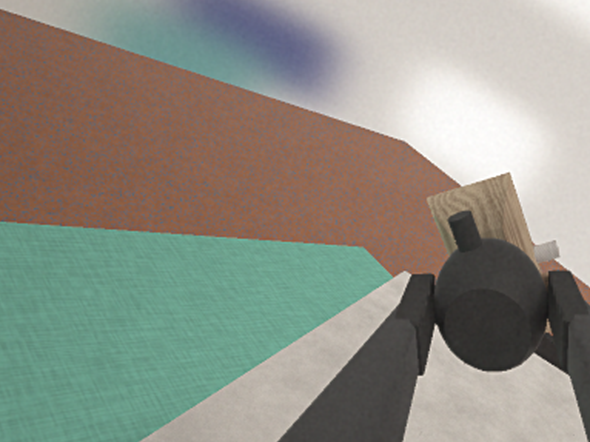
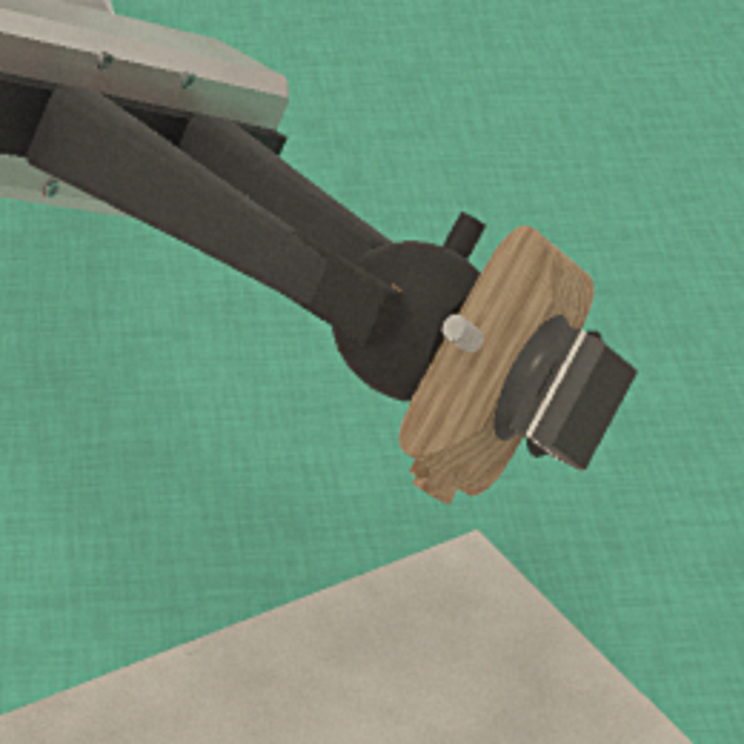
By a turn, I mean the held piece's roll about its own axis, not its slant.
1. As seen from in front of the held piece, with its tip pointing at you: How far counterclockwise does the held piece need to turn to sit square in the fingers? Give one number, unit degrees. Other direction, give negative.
17
